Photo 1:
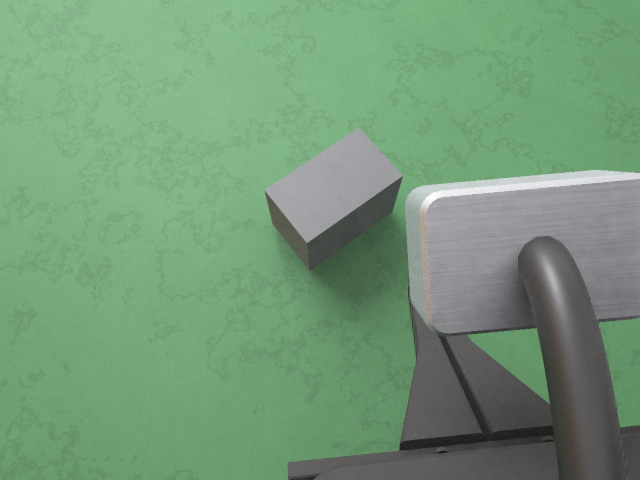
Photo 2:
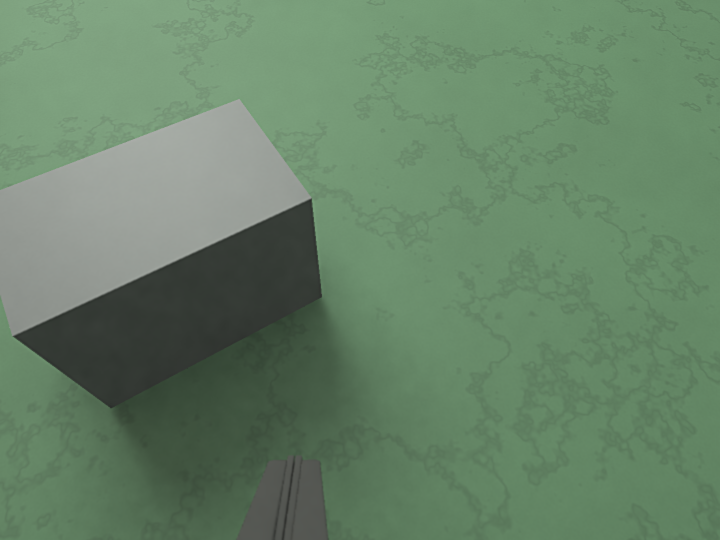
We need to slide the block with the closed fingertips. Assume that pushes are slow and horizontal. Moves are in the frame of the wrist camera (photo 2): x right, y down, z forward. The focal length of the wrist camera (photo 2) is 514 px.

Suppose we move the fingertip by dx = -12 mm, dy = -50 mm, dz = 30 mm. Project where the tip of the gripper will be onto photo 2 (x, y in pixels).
(263, 217)

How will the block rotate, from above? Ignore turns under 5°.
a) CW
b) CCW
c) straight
b

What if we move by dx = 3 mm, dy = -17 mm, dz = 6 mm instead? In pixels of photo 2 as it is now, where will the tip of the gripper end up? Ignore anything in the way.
(317, 378)

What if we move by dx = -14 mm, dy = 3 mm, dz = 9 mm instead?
(227, 474)
